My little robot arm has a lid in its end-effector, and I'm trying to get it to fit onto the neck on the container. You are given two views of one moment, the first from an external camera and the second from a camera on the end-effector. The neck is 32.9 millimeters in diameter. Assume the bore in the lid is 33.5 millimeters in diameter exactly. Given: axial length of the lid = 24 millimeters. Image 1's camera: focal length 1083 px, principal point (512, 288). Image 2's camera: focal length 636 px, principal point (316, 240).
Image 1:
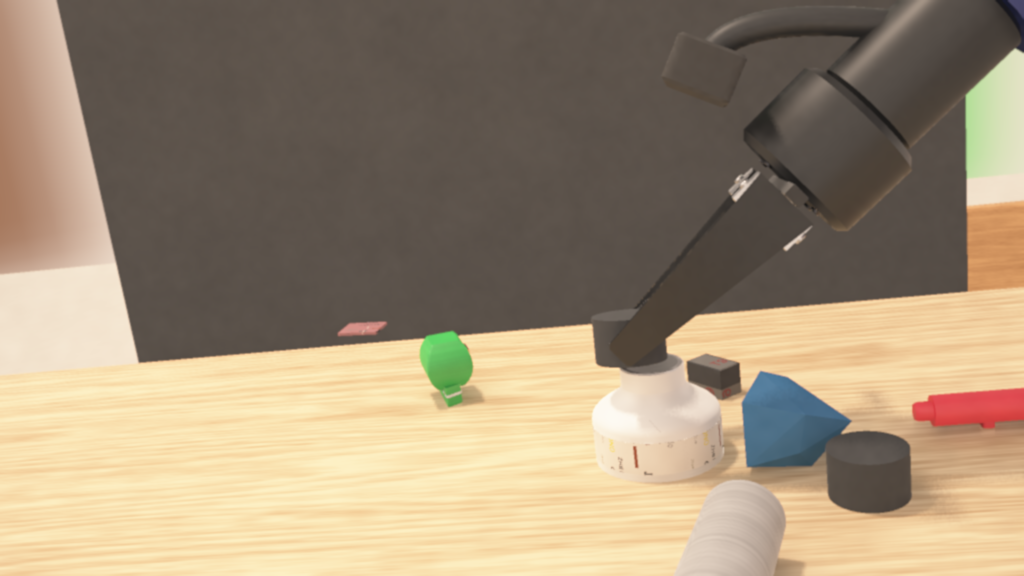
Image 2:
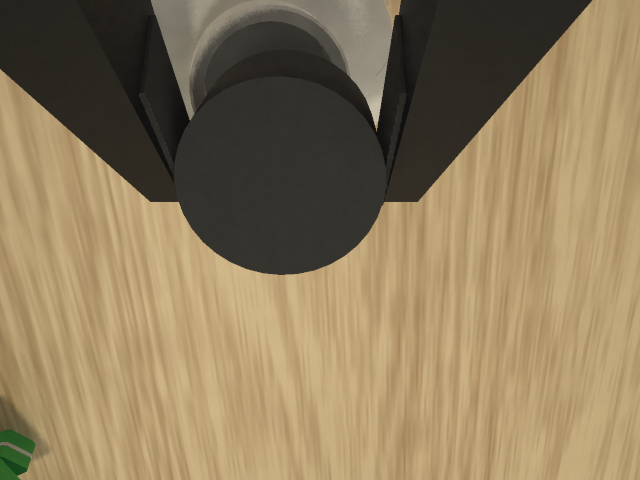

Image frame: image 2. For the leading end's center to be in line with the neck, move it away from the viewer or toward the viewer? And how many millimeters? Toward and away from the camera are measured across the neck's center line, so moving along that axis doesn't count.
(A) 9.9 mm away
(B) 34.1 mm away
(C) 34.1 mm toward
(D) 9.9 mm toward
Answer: D
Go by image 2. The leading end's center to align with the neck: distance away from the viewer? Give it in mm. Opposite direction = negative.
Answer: -9.9
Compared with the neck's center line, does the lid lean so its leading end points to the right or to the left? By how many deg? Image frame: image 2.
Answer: Right, 8°
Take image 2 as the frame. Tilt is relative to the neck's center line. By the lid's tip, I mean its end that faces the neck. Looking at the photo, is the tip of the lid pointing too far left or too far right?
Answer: It's pointing too far right.
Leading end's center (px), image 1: (631, 360)
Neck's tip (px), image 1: (651, 363)
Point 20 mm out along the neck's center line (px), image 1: (647, 325)
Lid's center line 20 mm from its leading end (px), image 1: (628, 321)
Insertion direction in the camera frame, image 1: [0.12, 0.96, 0.26]
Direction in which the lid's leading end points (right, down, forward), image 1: [0.10, 0.99, 0.11]
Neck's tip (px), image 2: (271, 90)
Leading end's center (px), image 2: (286, 140)
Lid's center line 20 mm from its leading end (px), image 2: (281, 175)
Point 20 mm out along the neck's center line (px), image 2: (282, 117)
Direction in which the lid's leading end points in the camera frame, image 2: [0.00, -0.45, 0.89]
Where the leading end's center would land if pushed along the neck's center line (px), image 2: (284, 136)
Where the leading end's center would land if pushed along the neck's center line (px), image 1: (632, 365)
